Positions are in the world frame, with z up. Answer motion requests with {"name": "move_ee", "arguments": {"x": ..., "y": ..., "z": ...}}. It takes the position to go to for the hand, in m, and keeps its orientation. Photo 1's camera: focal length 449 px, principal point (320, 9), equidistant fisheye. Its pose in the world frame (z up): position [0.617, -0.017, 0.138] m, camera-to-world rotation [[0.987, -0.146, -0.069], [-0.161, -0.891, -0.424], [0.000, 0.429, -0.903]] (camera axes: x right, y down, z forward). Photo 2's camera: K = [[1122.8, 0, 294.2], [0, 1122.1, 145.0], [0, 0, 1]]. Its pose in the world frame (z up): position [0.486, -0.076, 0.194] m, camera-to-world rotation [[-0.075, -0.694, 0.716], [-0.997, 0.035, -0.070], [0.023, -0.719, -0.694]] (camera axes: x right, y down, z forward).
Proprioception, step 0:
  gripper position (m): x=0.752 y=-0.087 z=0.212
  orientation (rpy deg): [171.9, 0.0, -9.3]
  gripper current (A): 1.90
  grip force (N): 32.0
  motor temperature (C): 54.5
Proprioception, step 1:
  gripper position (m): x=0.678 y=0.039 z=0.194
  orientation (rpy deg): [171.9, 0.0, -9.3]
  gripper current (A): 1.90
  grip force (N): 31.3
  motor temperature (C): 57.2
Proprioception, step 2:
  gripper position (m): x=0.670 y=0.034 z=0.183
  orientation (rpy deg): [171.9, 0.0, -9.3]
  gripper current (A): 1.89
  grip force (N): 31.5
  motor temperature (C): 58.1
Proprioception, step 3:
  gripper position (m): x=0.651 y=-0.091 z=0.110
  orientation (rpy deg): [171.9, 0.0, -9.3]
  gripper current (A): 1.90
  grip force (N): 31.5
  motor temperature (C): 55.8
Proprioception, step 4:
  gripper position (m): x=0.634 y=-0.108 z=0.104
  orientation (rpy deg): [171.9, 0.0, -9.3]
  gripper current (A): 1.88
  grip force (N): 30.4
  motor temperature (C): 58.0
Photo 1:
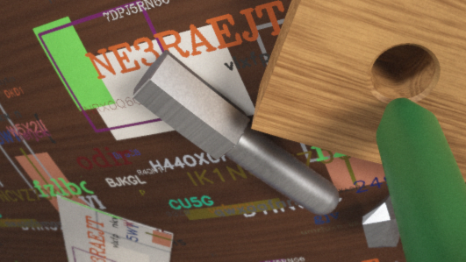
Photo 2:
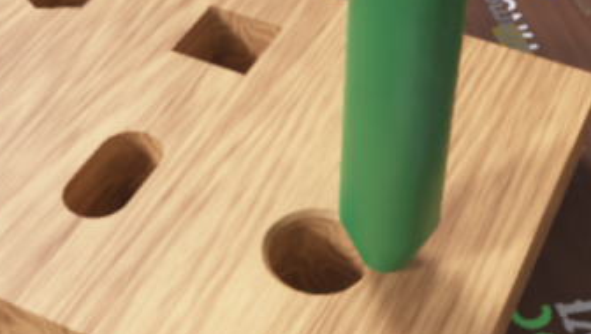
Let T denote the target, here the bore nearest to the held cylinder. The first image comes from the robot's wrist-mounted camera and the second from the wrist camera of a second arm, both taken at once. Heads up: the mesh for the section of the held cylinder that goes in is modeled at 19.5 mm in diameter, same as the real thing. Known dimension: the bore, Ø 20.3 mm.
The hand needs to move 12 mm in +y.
{"name": "move_ee", "arguments": {"x": 0.634, "y": -0.096, "z": 0.104}}
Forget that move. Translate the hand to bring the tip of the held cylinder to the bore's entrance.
{"name": "move_ee", "arguments": {"x": 0.636, "y": -0.095, "z": 0.104}}
